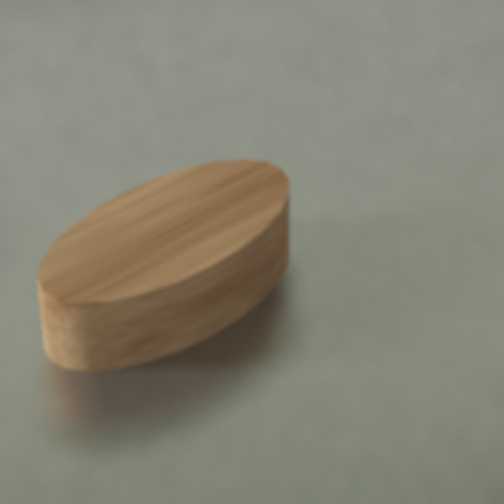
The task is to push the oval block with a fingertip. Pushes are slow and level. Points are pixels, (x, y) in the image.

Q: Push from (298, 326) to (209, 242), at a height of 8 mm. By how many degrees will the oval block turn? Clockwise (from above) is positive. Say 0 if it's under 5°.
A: -40
